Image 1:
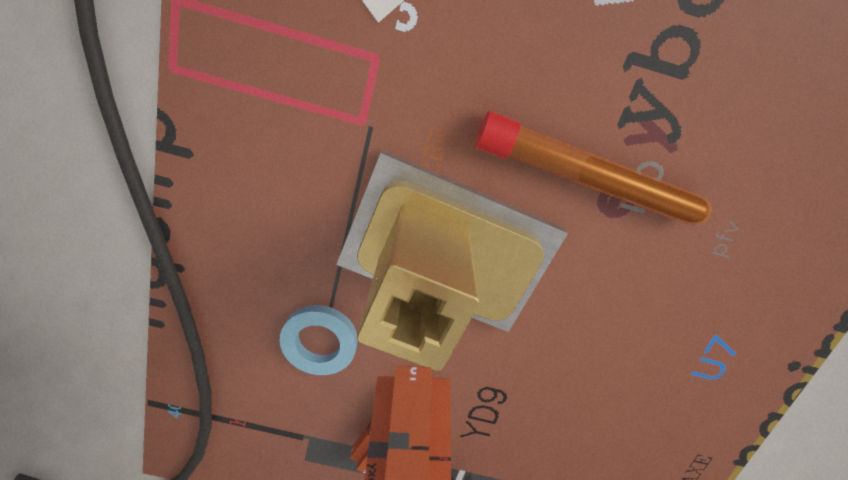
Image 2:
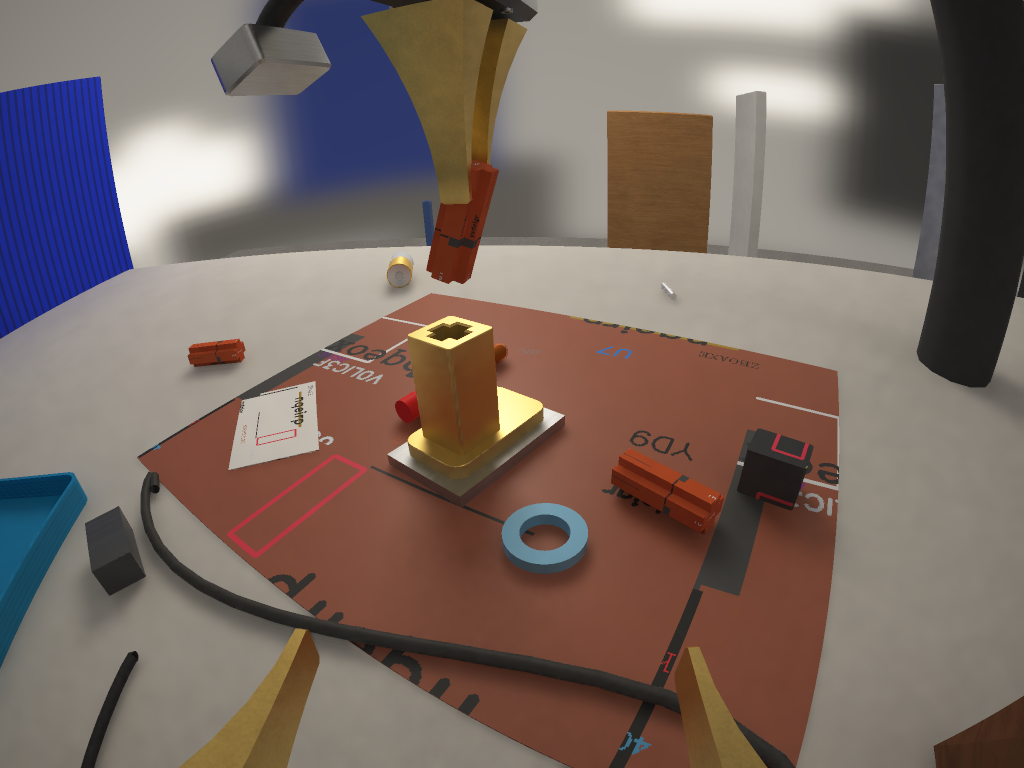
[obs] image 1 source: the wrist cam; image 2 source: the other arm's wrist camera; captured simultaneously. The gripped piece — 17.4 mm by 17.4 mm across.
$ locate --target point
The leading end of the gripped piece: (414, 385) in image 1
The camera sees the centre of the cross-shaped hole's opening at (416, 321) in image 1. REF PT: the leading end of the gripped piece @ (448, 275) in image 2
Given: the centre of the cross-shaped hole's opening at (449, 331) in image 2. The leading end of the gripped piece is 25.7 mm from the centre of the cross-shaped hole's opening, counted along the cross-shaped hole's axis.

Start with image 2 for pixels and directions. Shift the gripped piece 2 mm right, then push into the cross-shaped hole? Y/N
No. That move goes the wrong way. Tilt the gripped piece's back end 16.9° left and 8.5° to the far side, pivoting on its tip. Turn it 22.3° clockwise, as seen from its back end. Shift the gripped piece 2 mm left. Then push it straight in.
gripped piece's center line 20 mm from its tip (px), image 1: (409, 468)
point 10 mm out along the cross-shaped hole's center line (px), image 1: (414, 341)
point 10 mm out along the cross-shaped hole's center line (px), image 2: (447, 309)
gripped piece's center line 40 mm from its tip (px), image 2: (470, 185)
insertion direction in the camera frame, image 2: [0.05, 0.87, 0.49]
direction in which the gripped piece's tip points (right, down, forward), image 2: [-0.26, 0.79, 0.55]
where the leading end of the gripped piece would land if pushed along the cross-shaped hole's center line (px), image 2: (453, 330)
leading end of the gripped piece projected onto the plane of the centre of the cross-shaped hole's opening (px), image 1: (418, 326)
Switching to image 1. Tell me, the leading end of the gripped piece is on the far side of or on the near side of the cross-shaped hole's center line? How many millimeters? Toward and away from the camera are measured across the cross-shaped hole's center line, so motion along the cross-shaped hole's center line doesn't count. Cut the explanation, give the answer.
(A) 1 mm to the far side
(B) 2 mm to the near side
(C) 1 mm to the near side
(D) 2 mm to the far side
D
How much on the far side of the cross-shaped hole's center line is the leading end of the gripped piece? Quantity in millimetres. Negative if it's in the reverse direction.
+2
